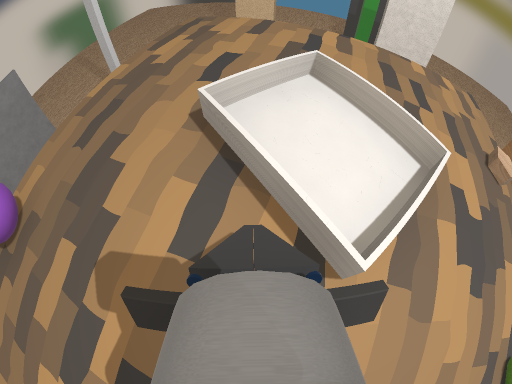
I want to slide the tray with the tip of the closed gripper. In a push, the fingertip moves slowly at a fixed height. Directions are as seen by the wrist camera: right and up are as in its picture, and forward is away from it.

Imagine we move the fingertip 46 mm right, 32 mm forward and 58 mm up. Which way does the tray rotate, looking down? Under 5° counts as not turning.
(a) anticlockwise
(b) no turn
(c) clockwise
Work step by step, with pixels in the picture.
The push goes from (253, 231) to (316, 143).
In the picture, it goes mostly up.
The center of mass is at (330, 133). Projected to the push's height, it's at (331, 128).
The push's line passes through the center of mass.
Pushing up, through the center of mass, slides it with almost no turn.
Answer: b

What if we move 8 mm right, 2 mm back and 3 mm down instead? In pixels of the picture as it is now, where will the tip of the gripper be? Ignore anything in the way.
(267, 237)

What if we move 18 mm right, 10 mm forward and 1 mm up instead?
(282, 227)
